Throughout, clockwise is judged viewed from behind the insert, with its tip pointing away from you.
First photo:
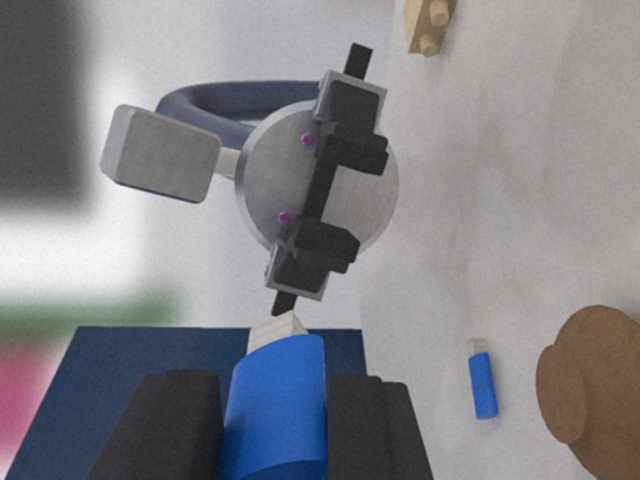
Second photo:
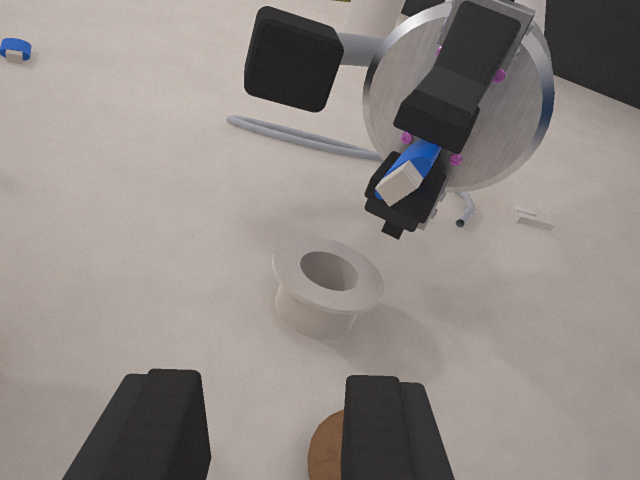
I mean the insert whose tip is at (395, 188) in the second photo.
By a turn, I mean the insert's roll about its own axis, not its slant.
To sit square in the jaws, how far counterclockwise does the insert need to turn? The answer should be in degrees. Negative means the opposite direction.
-29
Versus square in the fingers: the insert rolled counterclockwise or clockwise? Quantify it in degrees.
Counterclockwise, 29 deg
